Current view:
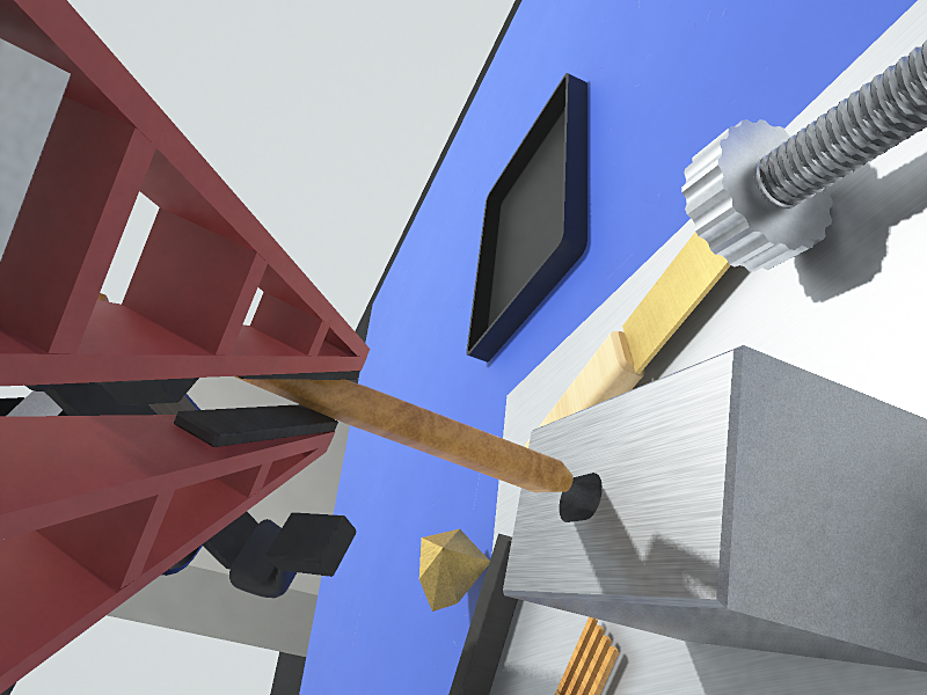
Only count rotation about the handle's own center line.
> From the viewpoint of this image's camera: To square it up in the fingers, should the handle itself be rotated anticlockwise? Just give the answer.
No

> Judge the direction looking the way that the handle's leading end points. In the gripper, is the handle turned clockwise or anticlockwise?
Anticlockwise
